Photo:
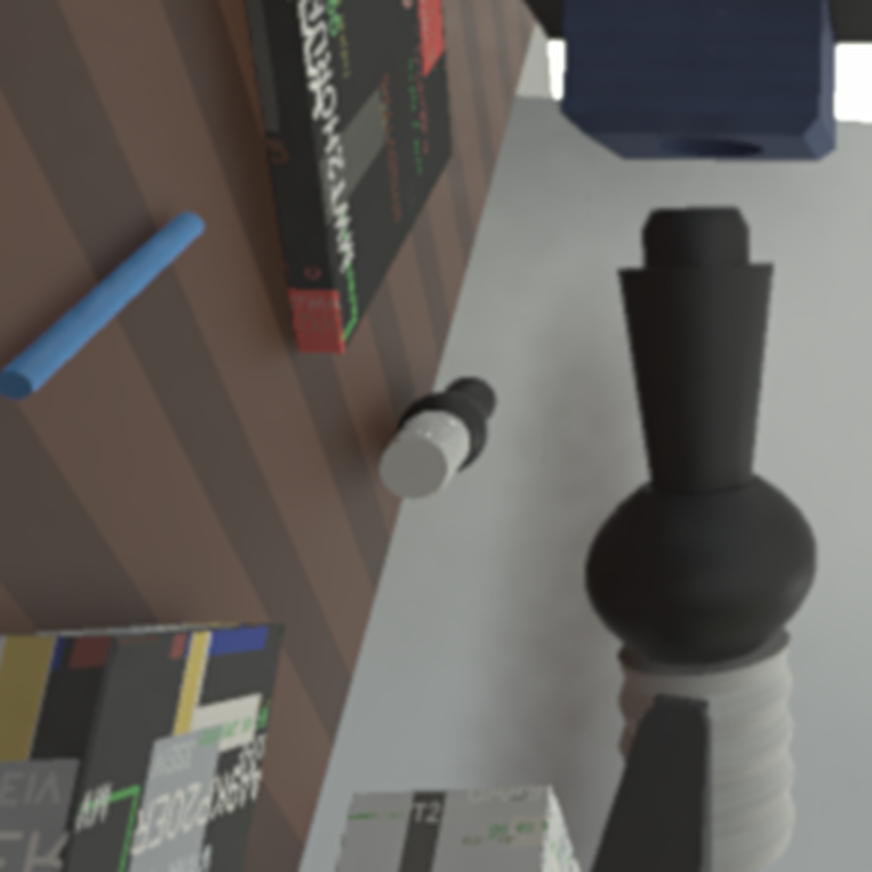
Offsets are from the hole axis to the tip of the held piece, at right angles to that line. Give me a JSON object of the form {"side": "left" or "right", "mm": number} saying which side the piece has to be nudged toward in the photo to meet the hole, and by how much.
{"side": "right", "mm": 1.5}
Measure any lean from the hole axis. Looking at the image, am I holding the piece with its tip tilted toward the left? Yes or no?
Yes
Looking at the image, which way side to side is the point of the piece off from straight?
Left
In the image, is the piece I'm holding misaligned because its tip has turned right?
No
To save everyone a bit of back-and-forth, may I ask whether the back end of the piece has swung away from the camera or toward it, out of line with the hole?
Away
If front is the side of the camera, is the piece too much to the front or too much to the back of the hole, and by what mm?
Too much to the front, 3.7 mm.
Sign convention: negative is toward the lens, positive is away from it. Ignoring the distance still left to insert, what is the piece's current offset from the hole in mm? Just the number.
-3.7
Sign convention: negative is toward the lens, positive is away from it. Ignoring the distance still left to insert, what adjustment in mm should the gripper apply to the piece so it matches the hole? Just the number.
3.7
